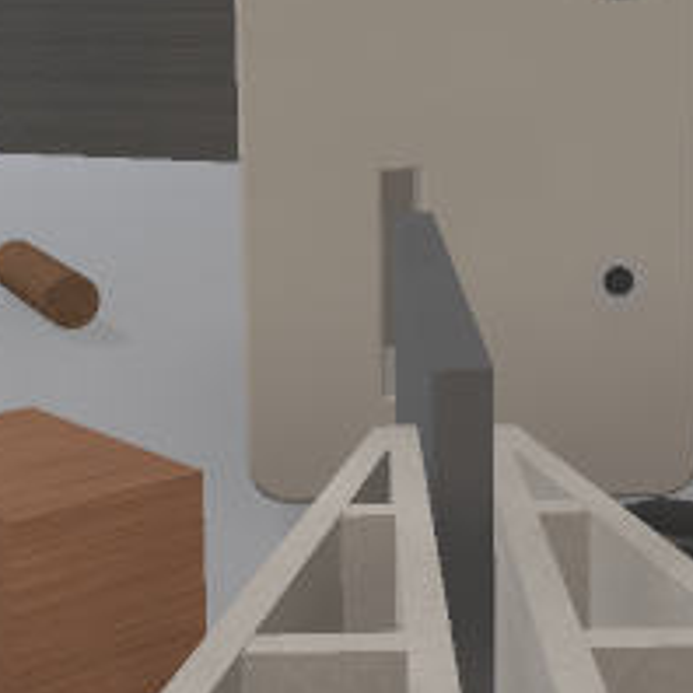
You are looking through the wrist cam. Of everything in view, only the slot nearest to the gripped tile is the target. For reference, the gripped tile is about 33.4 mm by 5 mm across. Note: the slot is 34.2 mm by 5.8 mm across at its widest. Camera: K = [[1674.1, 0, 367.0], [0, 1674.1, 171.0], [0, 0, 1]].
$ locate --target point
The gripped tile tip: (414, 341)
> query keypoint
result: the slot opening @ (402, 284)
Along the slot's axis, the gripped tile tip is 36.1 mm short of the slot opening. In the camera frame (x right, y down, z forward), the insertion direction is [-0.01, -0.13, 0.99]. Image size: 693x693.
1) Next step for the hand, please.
It's lined up and straight, so slide it straight in.
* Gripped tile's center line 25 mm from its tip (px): (424, 391)
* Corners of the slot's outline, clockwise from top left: (381, 171), (421, 170), (423, 396), (384, 396)
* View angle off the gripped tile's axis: 13°
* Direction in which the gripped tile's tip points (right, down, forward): [-0.02, -0.13, 0.99]
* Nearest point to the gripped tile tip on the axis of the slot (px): (412, 339)
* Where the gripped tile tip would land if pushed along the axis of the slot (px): (403, 286)
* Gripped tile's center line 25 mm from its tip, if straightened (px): (423, 391)
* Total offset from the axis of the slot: 0 mm
